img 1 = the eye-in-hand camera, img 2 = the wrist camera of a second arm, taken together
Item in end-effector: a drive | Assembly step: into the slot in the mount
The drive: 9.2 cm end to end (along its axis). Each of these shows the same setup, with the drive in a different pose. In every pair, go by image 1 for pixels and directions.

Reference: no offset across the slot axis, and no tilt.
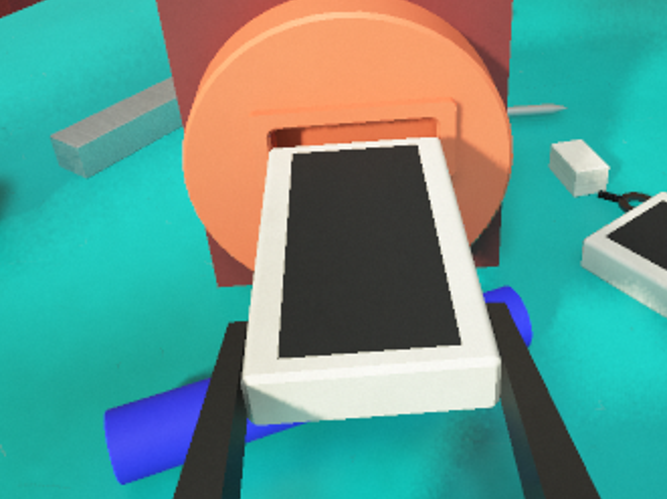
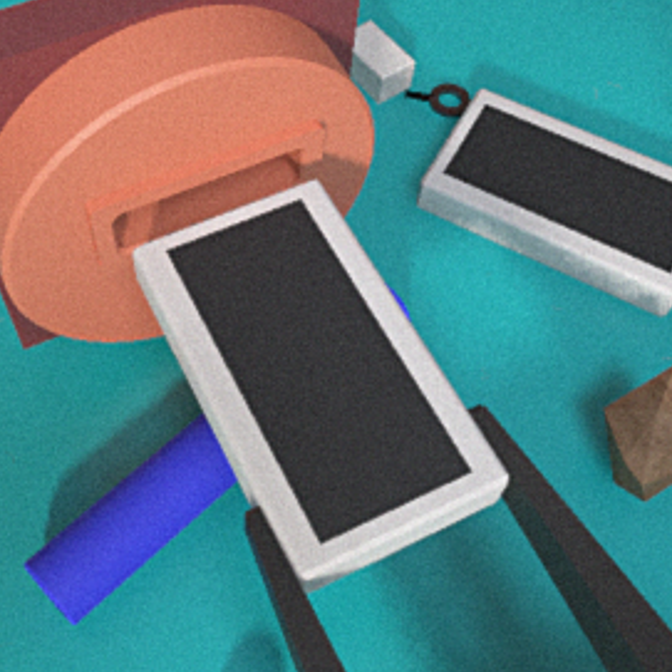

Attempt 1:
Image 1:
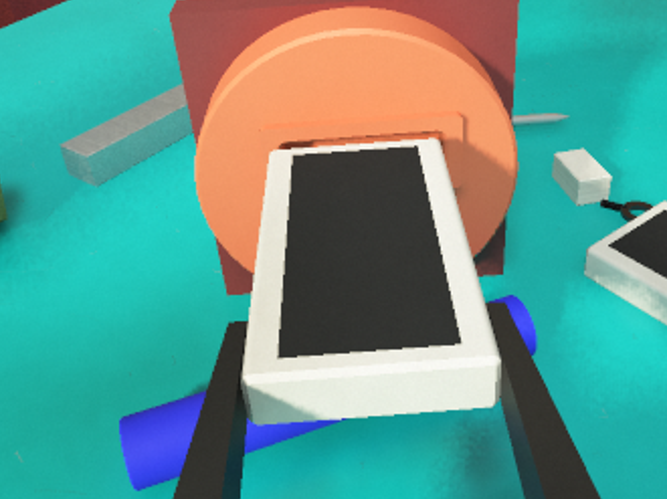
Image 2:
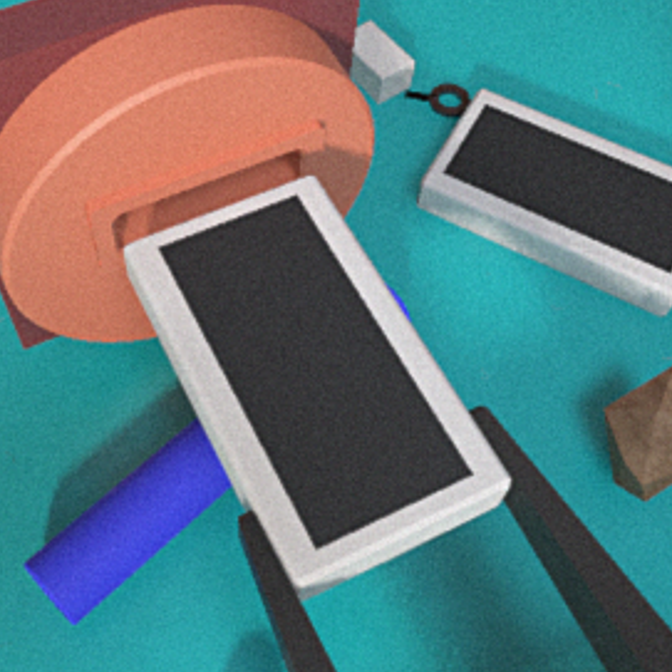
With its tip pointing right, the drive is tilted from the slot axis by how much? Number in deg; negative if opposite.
0.0

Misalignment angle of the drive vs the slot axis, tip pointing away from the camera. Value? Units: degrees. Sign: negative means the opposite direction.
0.3

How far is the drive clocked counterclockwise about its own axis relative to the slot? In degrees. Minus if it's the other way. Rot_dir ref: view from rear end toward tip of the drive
0.0

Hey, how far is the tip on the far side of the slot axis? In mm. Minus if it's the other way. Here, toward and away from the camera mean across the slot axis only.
-5.6
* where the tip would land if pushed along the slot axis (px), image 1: (354, 145)
